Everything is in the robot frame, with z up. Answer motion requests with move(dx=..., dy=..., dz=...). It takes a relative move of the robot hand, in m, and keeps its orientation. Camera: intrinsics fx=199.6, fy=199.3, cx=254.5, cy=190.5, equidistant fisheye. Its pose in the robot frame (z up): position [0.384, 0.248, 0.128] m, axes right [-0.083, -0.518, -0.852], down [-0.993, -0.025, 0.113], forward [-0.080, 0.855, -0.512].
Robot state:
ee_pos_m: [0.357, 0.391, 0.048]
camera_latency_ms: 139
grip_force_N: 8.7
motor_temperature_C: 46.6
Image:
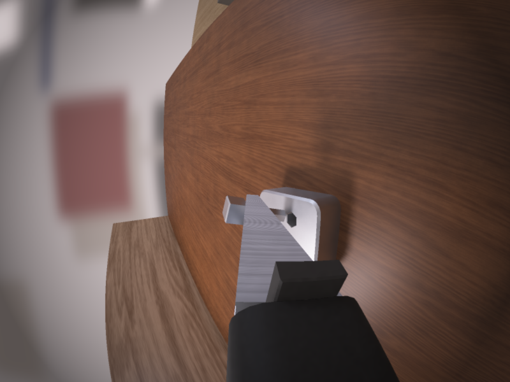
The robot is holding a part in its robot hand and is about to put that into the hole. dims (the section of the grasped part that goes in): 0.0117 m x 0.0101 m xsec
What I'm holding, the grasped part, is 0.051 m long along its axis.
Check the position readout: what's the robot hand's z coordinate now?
0.048 m
